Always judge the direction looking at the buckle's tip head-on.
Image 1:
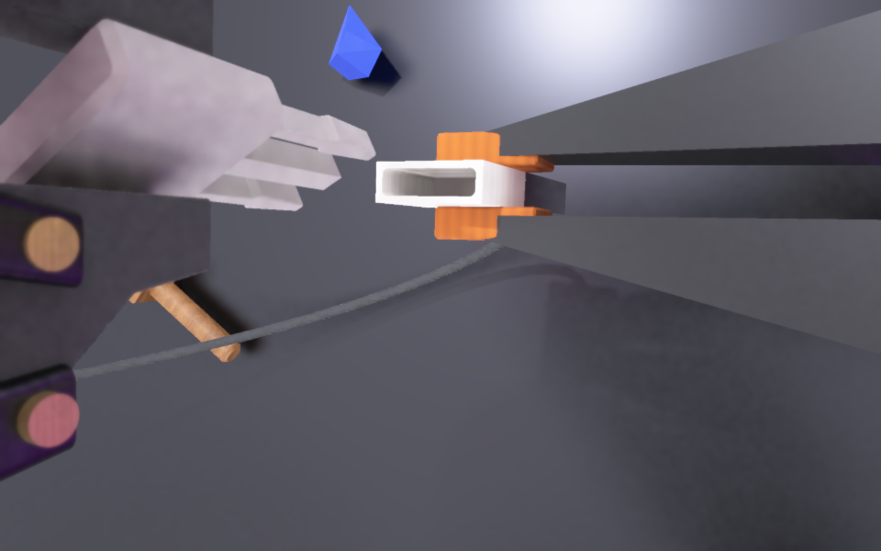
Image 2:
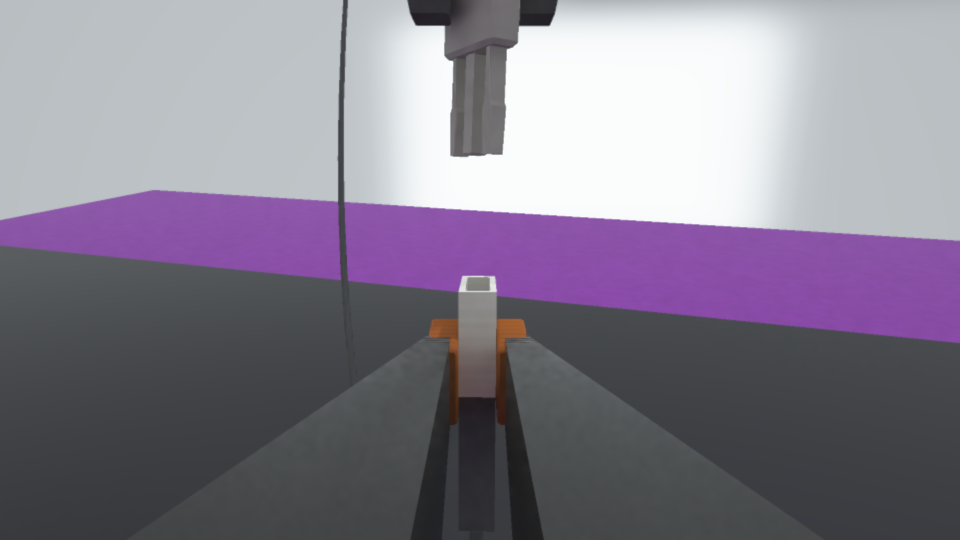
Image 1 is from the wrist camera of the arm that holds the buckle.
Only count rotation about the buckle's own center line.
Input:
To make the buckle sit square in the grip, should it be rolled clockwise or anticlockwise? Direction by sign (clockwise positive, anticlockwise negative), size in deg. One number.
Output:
-30
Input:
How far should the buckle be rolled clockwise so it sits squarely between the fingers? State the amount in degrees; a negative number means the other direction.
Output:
-30
